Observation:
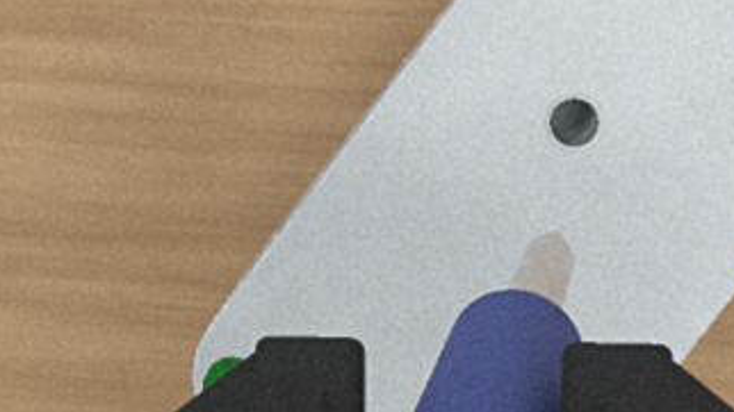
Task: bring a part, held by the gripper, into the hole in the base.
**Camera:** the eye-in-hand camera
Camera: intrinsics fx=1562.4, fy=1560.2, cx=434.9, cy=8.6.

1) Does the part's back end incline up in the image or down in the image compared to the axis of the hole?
Down
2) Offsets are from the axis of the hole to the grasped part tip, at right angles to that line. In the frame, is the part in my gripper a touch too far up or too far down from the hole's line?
down
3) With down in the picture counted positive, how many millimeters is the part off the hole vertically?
3 mm
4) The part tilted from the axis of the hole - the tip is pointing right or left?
Right
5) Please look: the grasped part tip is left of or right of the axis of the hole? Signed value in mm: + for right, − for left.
-4
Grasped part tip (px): (557, 233)
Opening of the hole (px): (574, 123)
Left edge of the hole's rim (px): (550, 123)
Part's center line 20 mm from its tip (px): (522, 335)
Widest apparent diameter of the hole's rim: 49 px
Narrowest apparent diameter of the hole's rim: 49 px
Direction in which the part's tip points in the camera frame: [0.19, -0.19, 0.96]
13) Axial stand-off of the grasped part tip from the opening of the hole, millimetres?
Hard to tell when looking along the axis: about 37 to 54 mm. A look from the side would settle it.
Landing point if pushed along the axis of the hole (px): (536, 154)
